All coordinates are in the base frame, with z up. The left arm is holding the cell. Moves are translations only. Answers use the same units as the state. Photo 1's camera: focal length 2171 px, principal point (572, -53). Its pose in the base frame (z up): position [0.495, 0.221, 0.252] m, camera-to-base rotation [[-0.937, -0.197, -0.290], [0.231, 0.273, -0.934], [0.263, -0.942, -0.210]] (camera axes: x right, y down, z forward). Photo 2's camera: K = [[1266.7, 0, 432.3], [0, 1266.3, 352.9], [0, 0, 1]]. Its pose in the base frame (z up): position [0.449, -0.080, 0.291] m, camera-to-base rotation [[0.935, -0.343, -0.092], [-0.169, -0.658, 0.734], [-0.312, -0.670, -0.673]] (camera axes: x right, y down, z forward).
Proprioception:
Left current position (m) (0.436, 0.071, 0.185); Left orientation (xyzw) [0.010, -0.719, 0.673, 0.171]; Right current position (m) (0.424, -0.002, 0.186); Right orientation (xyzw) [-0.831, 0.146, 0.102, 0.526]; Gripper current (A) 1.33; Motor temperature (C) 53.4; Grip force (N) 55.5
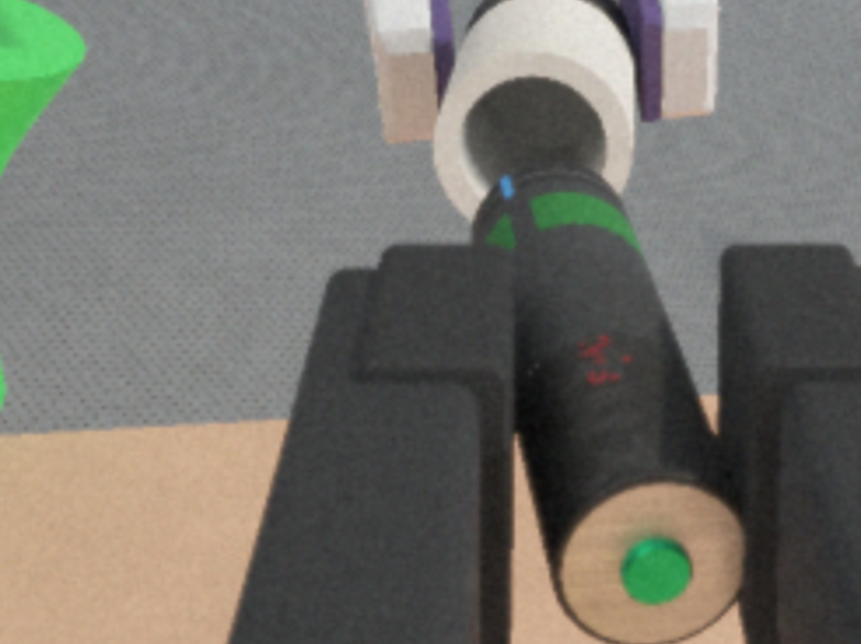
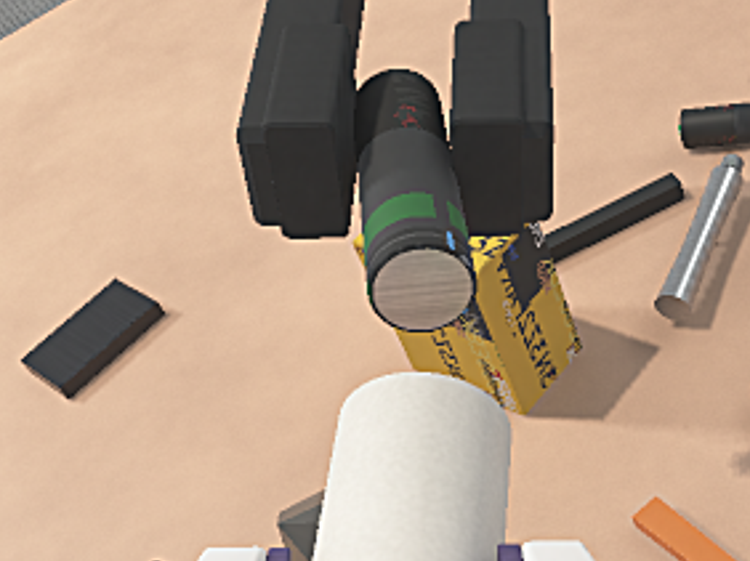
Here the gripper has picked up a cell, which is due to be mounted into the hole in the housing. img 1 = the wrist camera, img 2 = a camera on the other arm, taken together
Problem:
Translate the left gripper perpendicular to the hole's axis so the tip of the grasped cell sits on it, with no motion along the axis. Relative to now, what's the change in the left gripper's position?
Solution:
(0.003, -0.001, 0.000)
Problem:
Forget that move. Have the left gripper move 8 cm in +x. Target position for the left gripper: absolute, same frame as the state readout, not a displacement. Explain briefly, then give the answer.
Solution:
Now at (0.436, 0.071, 0.185)
Move by (0.080, 0.000, 0.000)
x: 0.436 + 0.080 = 0.516
y: 0.071 + 0.000 = 0.071
z: 0.185 + 0.000 = 0.185
=> (0.516, 0.071, 0.185)
